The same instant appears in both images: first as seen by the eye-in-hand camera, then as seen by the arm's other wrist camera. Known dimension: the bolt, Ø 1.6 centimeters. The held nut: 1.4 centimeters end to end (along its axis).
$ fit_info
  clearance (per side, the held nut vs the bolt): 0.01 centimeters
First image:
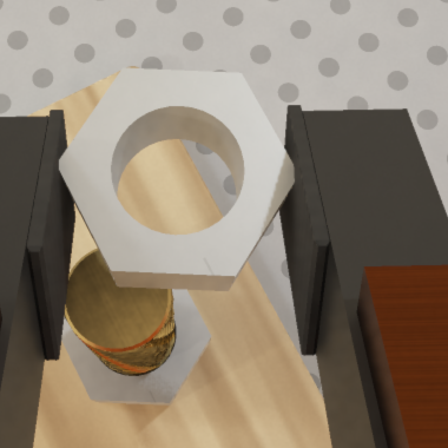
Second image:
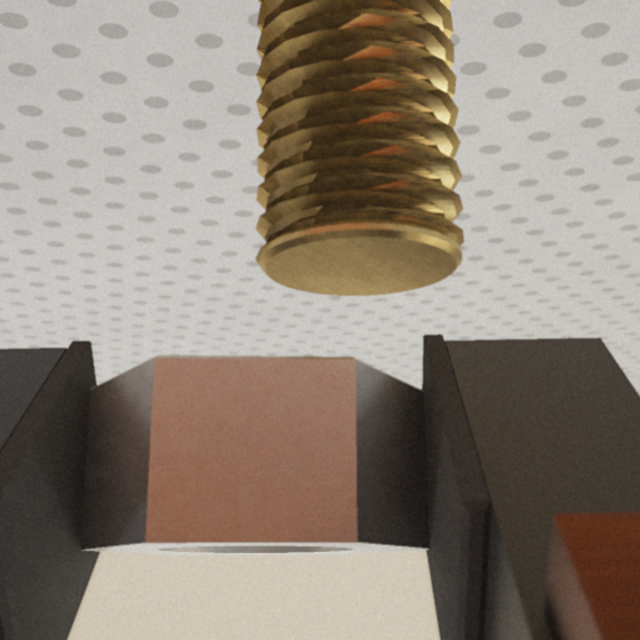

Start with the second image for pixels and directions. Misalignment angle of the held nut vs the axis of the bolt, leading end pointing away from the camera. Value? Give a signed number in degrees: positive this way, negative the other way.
1
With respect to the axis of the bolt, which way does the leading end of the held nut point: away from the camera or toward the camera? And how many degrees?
away, 1°
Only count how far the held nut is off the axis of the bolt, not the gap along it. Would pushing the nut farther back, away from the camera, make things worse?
Yes
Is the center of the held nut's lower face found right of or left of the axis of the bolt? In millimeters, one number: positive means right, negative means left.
-8.3
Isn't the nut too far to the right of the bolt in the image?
No
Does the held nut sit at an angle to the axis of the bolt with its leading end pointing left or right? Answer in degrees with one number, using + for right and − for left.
1
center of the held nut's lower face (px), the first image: (176, 196)
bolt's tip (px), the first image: (116, 296)
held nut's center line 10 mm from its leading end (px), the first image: (177, 177)
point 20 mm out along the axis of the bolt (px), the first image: (104, 271)
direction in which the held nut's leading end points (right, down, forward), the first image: [-0.01, 0.21, 0.98]
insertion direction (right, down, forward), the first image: [0.01, 0.23, 0.97]
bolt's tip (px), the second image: (360, 269)
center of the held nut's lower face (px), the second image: (259, 389)
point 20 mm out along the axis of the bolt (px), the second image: (367, 539)
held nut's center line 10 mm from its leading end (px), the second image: (257, 506)
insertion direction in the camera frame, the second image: [-0.02, -0.97, 0.24]
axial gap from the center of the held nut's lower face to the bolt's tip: 6.7 mm
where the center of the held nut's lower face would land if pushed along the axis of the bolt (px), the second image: (259, 314)
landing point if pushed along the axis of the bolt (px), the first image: (177, 208)
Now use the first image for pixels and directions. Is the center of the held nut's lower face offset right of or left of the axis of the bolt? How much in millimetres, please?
right, 8.5 mm
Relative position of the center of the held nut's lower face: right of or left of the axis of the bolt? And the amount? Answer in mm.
right, 8.5 mm
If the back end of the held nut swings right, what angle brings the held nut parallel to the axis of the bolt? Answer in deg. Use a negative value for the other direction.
-1
